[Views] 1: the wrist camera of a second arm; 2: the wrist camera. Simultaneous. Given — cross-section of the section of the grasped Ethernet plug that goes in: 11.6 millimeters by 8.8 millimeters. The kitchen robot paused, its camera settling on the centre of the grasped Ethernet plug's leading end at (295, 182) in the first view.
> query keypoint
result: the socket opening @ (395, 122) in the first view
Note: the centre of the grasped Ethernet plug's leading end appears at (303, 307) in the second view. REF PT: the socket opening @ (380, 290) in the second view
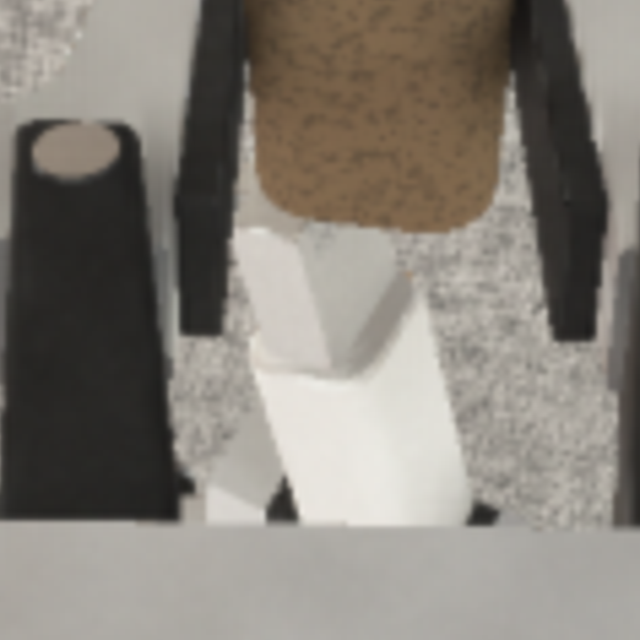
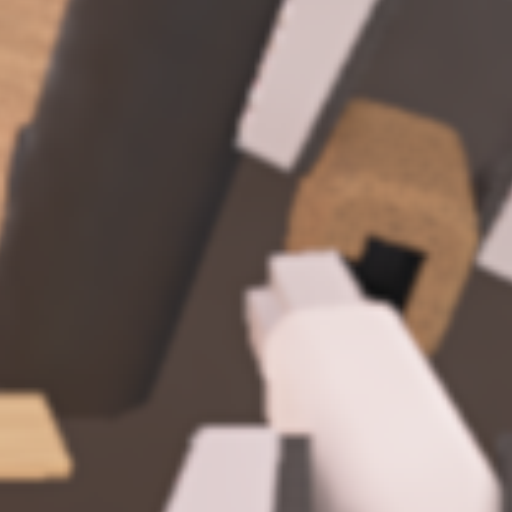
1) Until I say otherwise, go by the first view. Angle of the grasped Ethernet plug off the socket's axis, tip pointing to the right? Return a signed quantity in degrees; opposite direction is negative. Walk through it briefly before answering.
Tip at (295, 182)
30 mm back along its center line: (367, 435)
If it were straight, that would be at (306, 400)
The difference has a component of 61.0 px to the right
At about 10.99 px/mm, that's 61.0 / 10.99 = 5.6 mm
Its rear end leans asin(5.6 / 30) = 11° that way, so its tip points to the left
Answer: -11
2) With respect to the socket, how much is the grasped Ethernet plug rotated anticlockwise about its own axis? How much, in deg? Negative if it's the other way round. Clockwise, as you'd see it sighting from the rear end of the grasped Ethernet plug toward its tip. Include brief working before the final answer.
Across its tip, its midline runs from (250, 172) to (342, 193)
Matched to the socket, that would run from (244, 184) to (347, 181)
So it's rolled about 18° anticlockwise
Answer: 18
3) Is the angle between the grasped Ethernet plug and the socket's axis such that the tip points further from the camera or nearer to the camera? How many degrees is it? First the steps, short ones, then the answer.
Tip at (295, 182)
30 mm back along its center line: (367, 435)
If it were straight, that would be at (306, 400)
The difference has a component of 42.0 px nearer to the camera
At about 9.92 px/mm, that's 42.0 / 9.92 = 4.2 mm
Its rear end leans asin(4.2 / 30) = 8° that way, so its tip points further from the camera
Answer: Further, 8°
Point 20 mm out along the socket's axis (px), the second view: (382, 383)
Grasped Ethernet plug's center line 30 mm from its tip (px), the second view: (372, 453)
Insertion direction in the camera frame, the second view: [0.00, -0.45, 0.89]
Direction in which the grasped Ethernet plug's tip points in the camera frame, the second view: [-0.23, -0.41, 0.88]
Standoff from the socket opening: 8.6 mm
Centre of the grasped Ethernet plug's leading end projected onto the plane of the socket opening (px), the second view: (306, 270)
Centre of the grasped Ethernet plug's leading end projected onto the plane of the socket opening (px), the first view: (292, 109)
